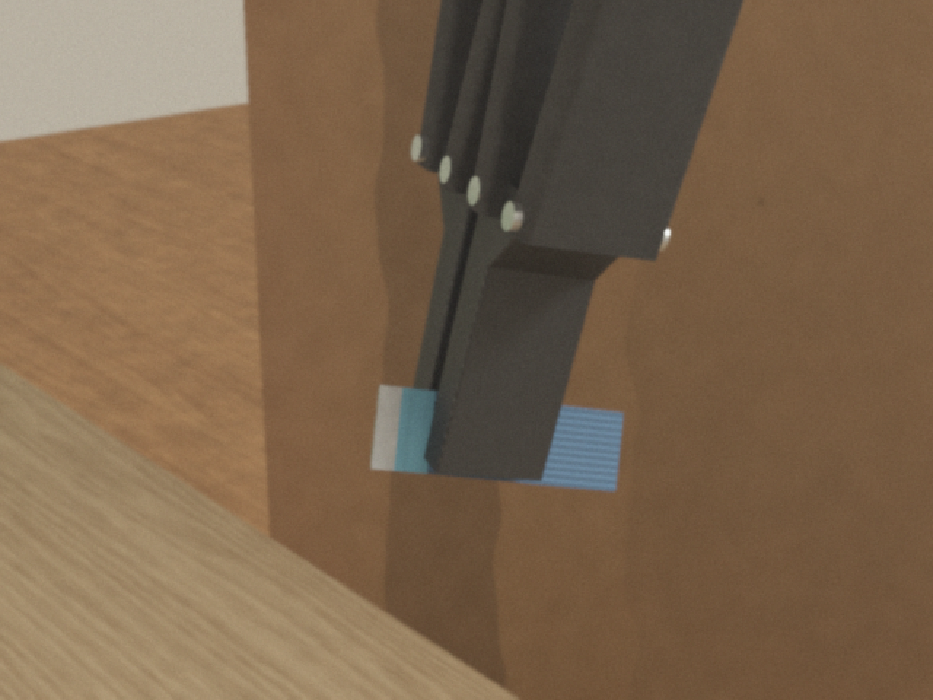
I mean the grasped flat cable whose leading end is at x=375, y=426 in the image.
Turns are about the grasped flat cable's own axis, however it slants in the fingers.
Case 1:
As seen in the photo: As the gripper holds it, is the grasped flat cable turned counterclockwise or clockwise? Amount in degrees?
Counterclockwise, 19 degrees
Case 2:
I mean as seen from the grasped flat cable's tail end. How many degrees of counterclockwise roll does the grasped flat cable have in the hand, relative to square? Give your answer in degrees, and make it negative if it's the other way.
-19
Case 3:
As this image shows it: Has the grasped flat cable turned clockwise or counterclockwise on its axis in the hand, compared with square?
Counterclockwise
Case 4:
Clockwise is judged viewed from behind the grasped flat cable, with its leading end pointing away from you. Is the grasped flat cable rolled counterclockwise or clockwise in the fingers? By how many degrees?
Clockwise, 19 degrees
